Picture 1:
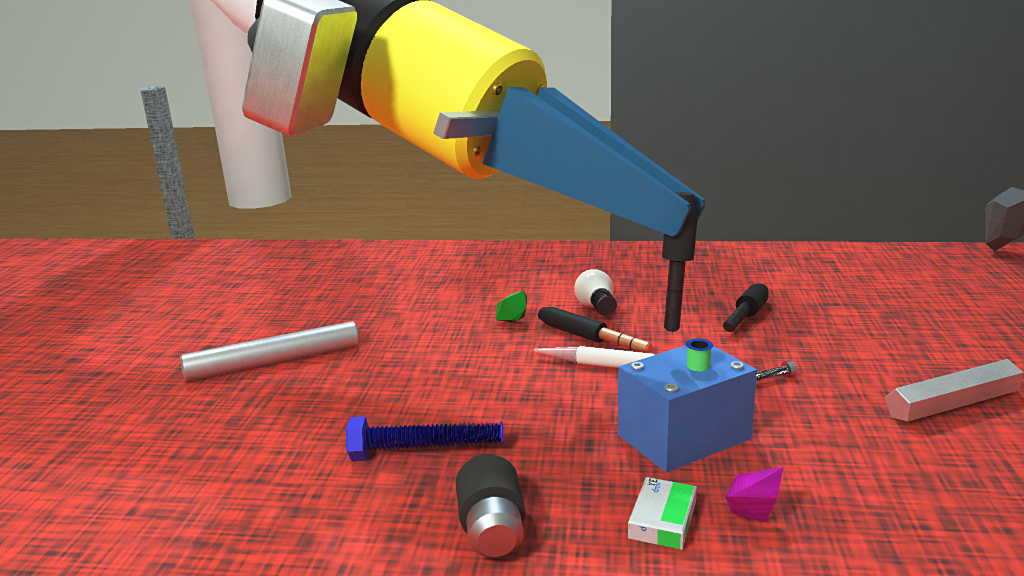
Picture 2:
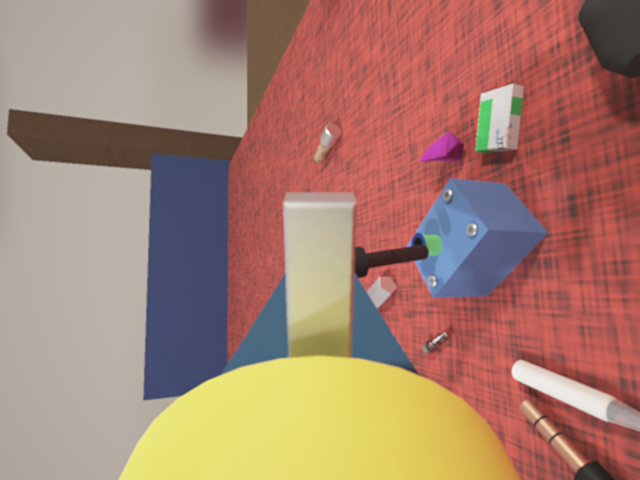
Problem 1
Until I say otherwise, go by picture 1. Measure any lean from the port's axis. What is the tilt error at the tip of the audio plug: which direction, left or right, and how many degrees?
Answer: Left, 3°
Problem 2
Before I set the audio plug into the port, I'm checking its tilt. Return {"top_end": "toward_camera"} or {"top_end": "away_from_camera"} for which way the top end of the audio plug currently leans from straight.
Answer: {"top_end": "away_from_camera"}
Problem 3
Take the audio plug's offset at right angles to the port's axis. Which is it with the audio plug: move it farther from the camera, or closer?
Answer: Move it closer to the camera, 3 mm.
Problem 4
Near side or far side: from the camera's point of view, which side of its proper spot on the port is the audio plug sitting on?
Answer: Far side
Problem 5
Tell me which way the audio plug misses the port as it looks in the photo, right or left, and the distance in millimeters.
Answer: Left, 11 millimeters
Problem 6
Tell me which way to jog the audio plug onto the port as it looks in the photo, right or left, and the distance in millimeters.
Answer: Right, 11 millimeters
